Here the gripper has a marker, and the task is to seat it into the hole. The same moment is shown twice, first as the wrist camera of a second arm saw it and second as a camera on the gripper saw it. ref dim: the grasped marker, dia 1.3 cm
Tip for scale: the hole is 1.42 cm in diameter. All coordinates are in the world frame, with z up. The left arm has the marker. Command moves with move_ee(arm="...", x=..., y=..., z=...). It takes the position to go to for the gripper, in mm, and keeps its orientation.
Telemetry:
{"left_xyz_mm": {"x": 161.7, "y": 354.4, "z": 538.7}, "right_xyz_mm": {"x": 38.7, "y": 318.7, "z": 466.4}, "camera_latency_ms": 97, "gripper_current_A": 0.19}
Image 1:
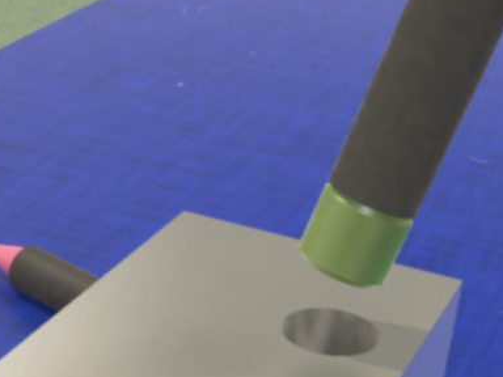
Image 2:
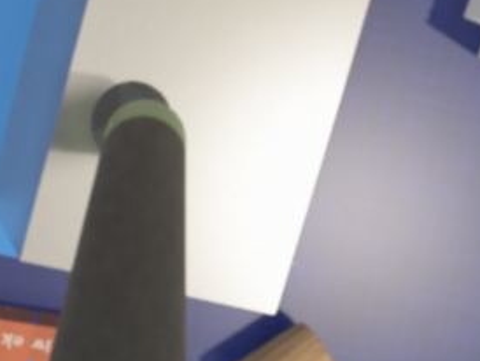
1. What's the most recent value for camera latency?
97 ms
